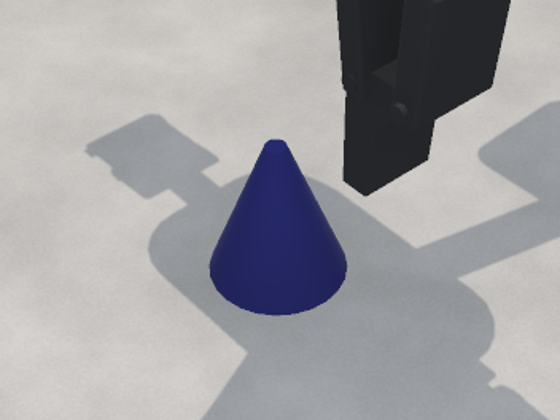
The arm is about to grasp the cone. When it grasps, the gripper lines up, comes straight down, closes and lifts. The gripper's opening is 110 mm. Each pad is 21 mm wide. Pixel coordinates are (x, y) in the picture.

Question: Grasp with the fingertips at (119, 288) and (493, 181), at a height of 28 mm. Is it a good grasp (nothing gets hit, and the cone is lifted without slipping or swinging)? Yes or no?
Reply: No
